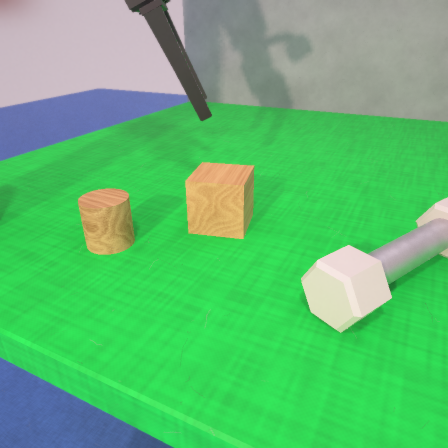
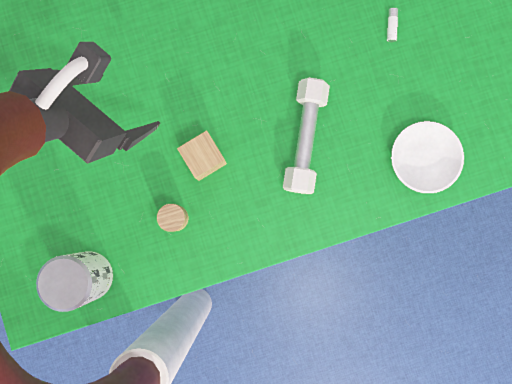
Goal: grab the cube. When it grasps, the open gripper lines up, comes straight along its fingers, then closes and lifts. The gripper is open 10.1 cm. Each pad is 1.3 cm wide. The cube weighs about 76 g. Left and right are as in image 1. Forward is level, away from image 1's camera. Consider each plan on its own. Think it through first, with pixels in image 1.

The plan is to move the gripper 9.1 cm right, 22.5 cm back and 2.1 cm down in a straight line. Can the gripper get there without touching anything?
Path of the gripper's tip: (204, 108) to (335, 212)
Height above the table: 8.3 cm to 6.2 cm
Nothing is in the way.
Answer: Yes.

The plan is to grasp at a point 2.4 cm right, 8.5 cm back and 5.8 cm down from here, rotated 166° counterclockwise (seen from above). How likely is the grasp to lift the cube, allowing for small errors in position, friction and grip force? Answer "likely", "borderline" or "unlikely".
Open fingertips: (218, 206) and (233, 168)
Their height above the table: 2.5 cm
Way in: a finger hits the cube at (237, 182).
Answer: unlikely
